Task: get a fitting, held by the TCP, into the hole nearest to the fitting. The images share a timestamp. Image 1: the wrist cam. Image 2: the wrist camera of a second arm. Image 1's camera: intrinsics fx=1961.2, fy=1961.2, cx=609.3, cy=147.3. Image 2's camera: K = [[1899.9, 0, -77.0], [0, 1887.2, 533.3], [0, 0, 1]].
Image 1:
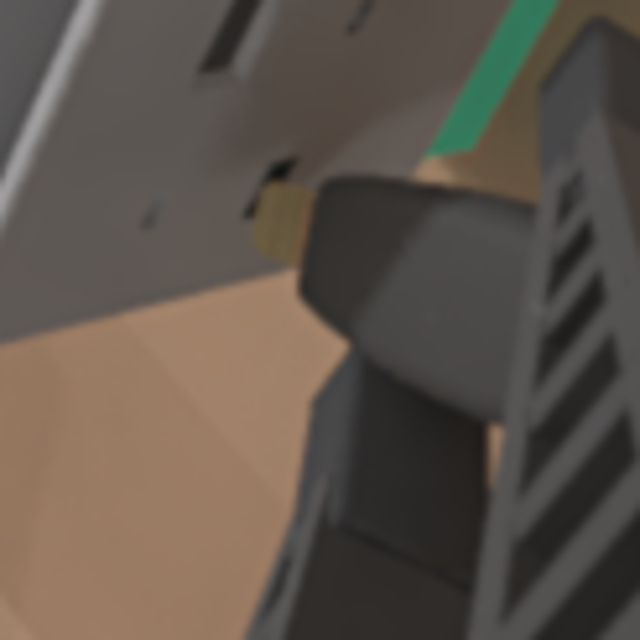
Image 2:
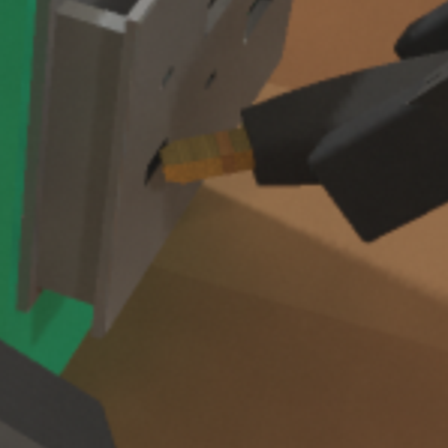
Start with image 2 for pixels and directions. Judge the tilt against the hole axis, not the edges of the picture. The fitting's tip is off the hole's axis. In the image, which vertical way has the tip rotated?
Down
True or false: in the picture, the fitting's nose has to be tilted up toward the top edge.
True
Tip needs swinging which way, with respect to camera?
Away from the camera.
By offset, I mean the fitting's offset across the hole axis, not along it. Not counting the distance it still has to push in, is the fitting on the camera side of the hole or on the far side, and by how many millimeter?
On the camera side, 2 mm.
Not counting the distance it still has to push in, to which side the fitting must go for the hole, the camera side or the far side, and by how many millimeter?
To the far side, 2 mm.
